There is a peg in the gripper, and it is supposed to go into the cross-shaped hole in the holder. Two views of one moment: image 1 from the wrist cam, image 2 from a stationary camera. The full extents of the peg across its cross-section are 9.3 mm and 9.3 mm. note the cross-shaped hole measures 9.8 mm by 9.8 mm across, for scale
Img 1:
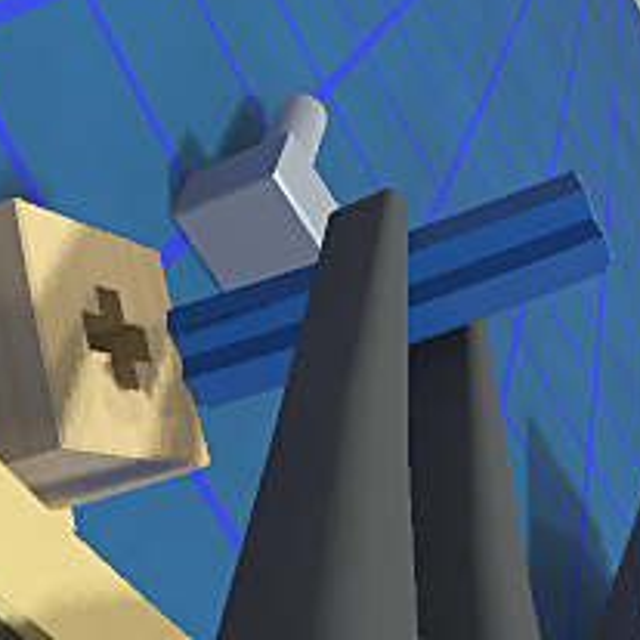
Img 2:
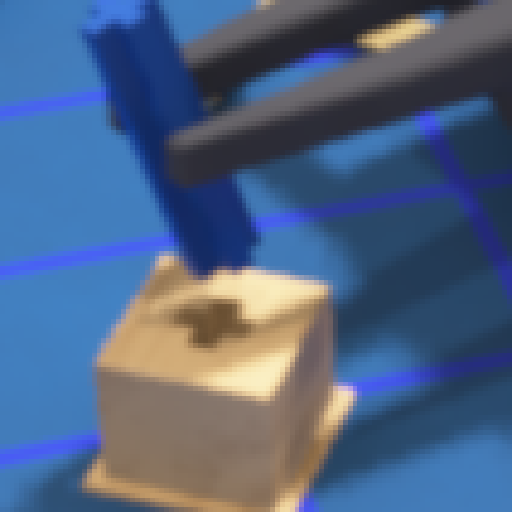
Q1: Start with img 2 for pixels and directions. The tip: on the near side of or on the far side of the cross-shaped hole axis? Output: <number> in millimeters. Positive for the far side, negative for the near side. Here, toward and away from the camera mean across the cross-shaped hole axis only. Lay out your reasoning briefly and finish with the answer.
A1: Img 2: tip at [226, 260], cross-shaped hole at [213, 322]
Img 1: tip at [185, 360], cross-shaped hole at [117, 338]
Let g be the gap along the axis, d the offset away from img 2's camera, and s the offset to the right in img 2
s ≈ 2.0 mm
In img 2 it looks 7.5 mm out along the axis: 0.78 g + 0.62 d = 7.5
In img 1 it looks 3.9 mm across the axis (down is positive): 1.0 d + 0.06 s = 3.9
Solving: g = 6.6 mm, d = 3.8 mm
Answer: 3.8
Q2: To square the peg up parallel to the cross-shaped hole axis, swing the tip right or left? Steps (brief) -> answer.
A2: Tip at [226, 260]
30 mm back along its center line: [138, 58]
If it were straight, that would be at [213, 54]
The difference has a component of 76.0 px left
At about 8.57 px/mm, that's 76.0 / 8.57 = 8.9 mm
Its rear end leans asin(8.9 / 30) = 17° that way, so its tip points right
Answer: left
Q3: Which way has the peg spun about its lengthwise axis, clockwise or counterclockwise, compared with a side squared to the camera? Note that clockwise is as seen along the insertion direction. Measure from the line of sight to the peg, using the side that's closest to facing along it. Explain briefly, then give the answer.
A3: Across its tip, its midline runs from [196, 280] to [256, 239]
Square to the camera, that would run from [191, 275] to [261, 244]
So it's rolled about 20° counterclockwise
Answer: counterclockwise
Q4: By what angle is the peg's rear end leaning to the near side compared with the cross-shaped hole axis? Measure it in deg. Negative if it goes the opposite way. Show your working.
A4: If it were straight, the peg would be seen about 53° from end-on
It's seen about 59° from end-on
Its rear end leans 59 - 53 = 6° to the far side, so its tip points to the near side
Answer: -6
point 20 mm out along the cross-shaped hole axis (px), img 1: [310, 263]
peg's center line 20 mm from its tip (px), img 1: [407, 288]
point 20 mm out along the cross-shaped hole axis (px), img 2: [205, 190]
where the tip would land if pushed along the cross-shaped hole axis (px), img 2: [229, 302]
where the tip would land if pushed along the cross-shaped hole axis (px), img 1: [124, 382]
